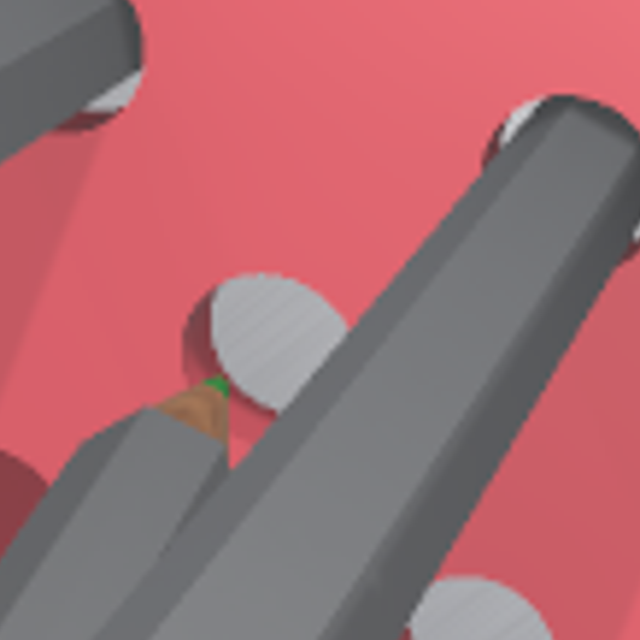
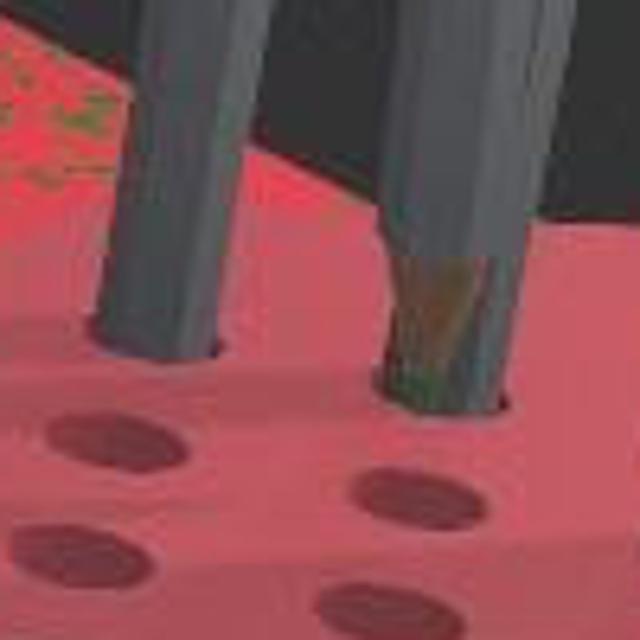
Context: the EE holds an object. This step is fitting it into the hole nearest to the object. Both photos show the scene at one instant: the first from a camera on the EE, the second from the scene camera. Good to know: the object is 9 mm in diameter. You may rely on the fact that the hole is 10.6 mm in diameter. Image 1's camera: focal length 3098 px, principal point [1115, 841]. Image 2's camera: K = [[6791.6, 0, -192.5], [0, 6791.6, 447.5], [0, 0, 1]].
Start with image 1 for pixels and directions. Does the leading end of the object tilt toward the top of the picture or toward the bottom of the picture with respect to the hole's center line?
Up
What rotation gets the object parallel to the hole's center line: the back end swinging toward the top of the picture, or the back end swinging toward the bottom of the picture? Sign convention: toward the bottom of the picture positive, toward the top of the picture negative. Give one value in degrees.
-7
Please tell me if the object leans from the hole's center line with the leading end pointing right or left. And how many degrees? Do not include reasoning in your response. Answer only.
0°
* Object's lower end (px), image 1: [220, 383]
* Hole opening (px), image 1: [270, 362]
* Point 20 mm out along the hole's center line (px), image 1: [178, 465]
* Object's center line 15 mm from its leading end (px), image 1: [151, 493]
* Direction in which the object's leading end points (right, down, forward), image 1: [0.00, -0.52, 0.86]
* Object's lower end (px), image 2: [418, 412]
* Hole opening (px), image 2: [415, 499]
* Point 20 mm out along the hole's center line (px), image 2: [464, 237]
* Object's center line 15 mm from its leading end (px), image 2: [441, 222]
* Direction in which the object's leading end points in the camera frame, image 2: [-0.06, 0.88, 0.47]
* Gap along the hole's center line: 6.0 mm
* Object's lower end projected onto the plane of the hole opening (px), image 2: [403, 491]
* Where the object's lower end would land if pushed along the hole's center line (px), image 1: [246, 354]
